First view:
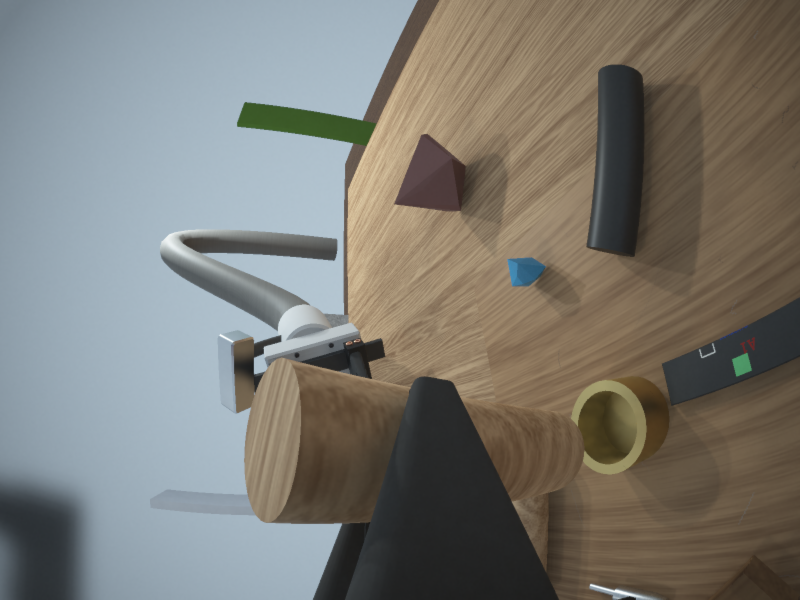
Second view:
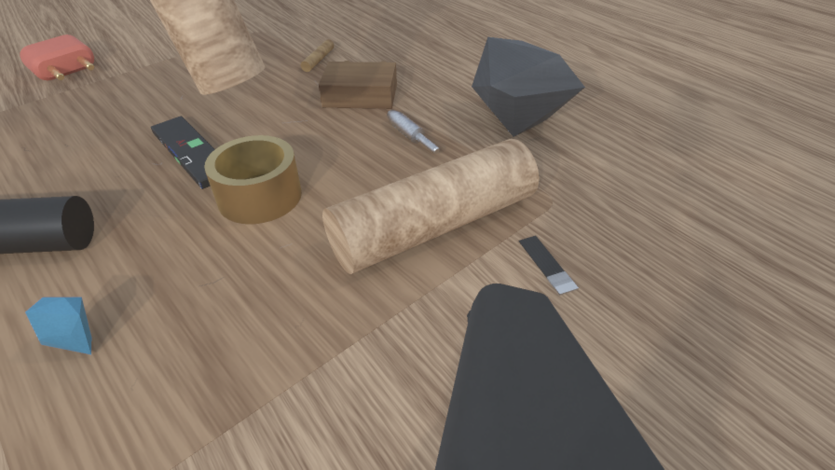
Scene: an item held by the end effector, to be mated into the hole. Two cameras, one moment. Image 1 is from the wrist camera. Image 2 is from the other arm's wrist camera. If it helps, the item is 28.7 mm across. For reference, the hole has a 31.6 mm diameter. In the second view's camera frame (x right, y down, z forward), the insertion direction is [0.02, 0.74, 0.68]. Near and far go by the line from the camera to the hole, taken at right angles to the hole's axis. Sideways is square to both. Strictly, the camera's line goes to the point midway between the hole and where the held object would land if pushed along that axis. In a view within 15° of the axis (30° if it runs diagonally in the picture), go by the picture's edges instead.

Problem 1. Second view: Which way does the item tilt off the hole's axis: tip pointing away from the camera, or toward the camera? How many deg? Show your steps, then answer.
If it were straight, the item would be seen about 65° from end-on
It's seen about 81° from end-on
Its back end leans 81 - 65 = 16° away from the camera, so its tip points toward the camera
So: toward, 16 deg

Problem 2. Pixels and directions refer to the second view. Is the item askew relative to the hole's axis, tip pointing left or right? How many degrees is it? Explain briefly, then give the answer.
Tip at (233, 79)
30 mm back along its center line: (196, 6)
If it were straight, that would be at (213, 6)
The difference has a component of 16.9 px left
At about 2.71 px/mm, that's 16.9 / 2.71 = 6.2 mm
Its back end leans asin(6.2 / 30) = 12° that way, so its tip points right
So: right, 12 deg

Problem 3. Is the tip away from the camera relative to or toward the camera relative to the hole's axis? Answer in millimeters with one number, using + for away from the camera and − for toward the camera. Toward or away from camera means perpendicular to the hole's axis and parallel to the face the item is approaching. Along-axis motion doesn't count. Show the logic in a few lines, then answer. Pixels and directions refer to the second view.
The second view: tip at (233, 79), hole at (249, 159)
The first view: tip at (546, 451), hole at (605, 428)
Let g be the gap along the axis, d the offset away from the second view's camera, and s the offset to the right in the second view
s ≈ 2.0 mm
In the second view it looks 33.2 mm out along the axis: 0.84 g + 0.54 d = 33.2
In the first view it looks 21.7 mm out along the axis: 0.59 g - 0.75 d + 0.31 s = 21.7
Solving: g = 38.2 mm, d = 2.0 mm
So: 2.0
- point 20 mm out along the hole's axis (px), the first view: (576, 436)
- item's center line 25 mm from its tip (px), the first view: (506, 453)
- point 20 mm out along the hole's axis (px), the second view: (239, 120)
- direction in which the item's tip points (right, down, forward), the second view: [0.30, 0.80, 0.51]
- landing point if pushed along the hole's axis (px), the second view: (253, 156)
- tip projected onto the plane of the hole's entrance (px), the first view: (608, 433)

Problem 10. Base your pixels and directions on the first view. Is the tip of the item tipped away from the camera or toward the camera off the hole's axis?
away

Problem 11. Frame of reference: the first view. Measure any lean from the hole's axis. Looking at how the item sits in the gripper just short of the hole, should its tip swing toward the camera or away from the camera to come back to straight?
Its tip should swing 19° toward the camera.

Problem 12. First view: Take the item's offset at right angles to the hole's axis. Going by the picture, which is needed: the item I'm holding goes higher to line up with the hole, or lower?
higher

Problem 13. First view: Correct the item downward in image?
No
